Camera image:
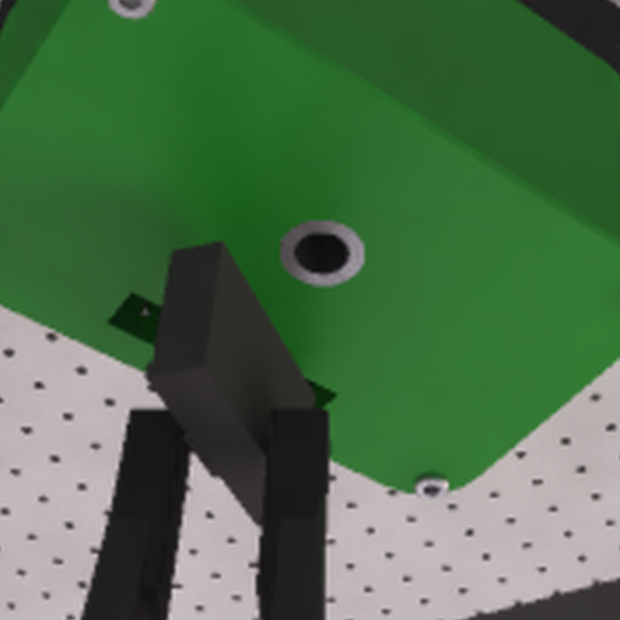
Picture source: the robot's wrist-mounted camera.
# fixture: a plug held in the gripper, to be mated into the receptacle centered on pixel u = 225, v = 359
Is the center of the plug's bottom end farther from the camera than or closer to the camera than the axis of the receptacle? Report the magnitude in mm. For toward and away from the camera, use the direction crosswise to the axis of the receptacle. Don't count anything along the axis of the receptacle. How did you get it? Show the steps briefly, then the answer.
Leading end at x=248, y=325, receptacle at x=225, y=359
Gap along the axis ≈ 4.2 mm
Pushed straight in, it lands at x=250, y=303
Its miss has a component of 58.5 px closer to the camera
Scale that way ≈ 5.35 px/mm
Offset = 58.5 / 5.35 = 10.9 mm
Answer: closer, 10.9 mm

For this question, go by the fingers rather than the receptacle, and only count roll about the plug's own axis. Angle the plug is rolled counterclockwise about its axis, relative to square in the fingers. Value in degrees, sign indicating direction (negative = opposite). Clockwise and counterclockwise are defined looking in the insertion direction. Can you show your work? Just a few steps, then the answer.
Across its leading end, its midline runs from x=224, y=329 to x=272, y=320
Square in the fingers, that would run from x=222, y=324 to x=273, y=325
So it's rolled about 18° counterclockwise
Answer: 18

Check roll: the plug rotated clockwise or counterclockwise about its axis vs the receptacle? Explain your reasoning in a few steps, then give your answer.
Across its leading end, its midline runs from x=224, y=329 to x=272, y=320
Matched to the receptacle, that would run from x=234, y=338 to x=261, y=312
So it's rolled about 36° clockwise
Answer: clockwise

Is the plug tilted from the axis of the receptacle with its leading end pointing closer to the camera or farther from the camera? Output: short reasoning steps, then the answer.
Leading end at x=248, y=325
20 mm back along its center line: x=233, y=454
If it were straight, that would be at x=234, y=440
The difference has a component of 14.9 px farther from the camera
At about 5.53 px/mm, that's 14.9 / 5.53 = 2.7 mm
Its rear end leans asin(2.7 / 20) = 8° that way, so its leading end points closer to the camera
Answer: closer
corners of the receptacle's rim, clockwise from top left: x=131, y=291, x=338, y=394, x=310, y=421, x=106, y=323
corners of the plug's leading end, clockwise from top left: x=171, y=248, x=222, y=238, x=315, y=392, x=269, y=400
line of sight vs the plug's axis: 51°
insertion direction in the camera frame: [-0.01, -0.70, 0.72]
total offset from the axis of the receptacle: 11.2 mm
